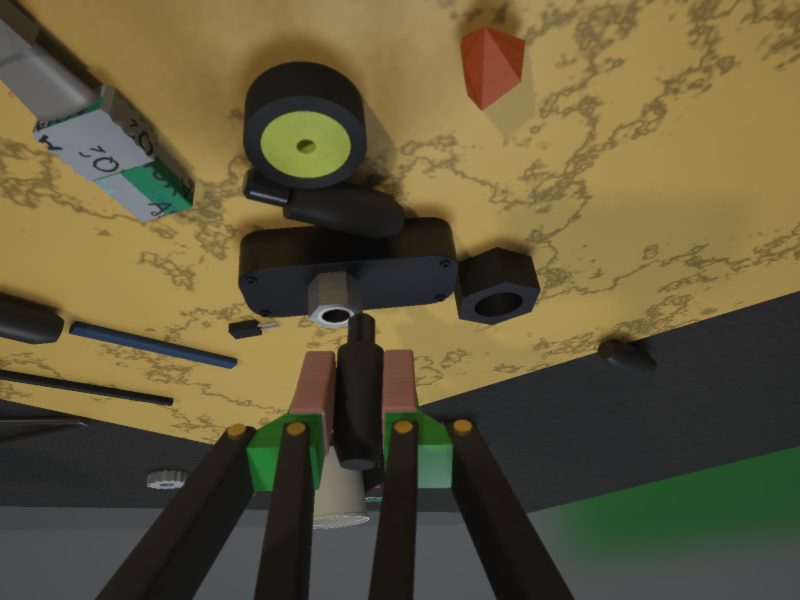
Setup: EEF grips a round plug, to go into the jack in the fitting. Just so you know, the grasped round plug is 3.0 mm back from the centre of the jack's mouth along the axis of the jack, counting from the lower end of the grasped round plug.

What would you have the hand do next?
Tilt the round plug's rear end 5° right and 5° away from the camera, pivoting on its tip. Move the round plug 9.1 mm left and 2.7 mm away from the camera. Then slide it straight in.
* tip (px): [361, 318]
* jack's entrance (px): [335, 316]
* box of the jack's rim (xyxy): [321, 308, 350, 322]
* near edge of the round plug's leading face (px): [361, 312]
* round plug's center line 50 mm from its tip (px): [357, 459]
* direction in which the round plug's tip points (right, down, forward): [-0.02, -0.81, 0.58]
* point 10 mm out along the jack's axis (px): [337, 341]
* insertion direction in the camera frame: [-0.11, -0.86, 0.50]
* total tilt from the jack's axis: 8°
